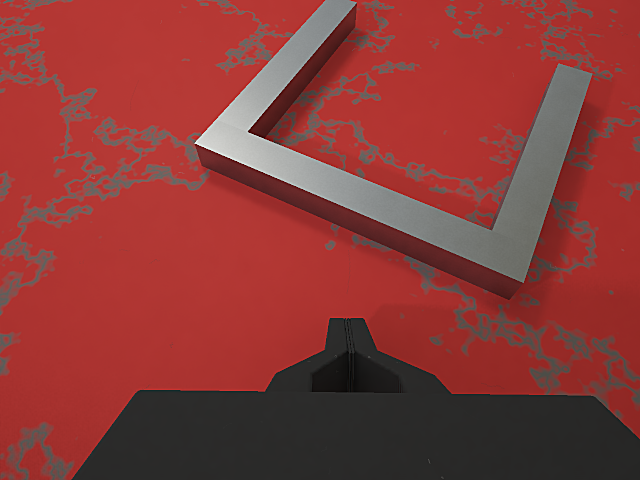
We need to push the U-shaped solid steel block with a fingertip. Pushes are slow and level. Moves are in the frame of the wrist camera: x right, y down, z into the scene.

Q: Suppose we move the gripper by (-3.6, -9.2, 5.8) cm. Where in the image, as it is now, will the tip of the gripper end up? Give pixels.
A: (267, 131)

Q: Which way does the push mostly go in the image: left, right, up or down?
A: up

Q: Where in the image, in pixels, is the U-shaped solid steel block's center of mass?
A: (388, 141)

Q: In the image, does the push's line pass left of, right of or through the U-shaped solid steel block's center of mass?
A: Left of it

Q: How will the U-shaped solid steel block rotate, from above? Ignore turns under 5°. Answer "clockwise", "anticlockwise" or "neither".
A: clockwise
